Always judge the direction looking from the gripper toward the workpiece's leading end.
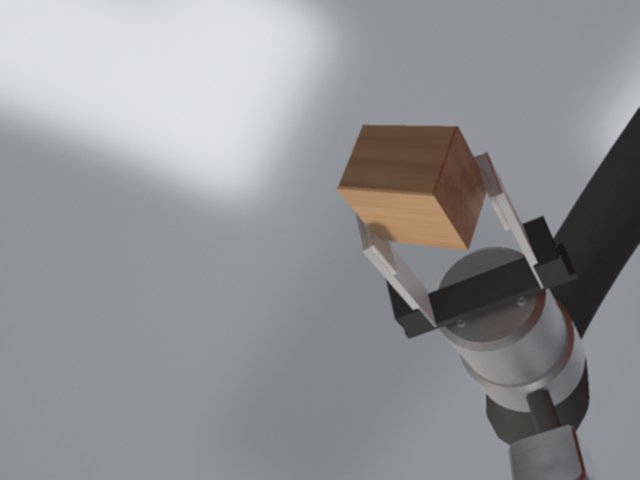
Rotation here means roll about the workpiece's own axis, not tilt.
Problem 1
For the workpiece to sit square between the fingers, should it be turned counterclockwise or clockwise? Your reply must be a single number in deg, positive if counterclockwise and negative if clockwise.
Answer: -32
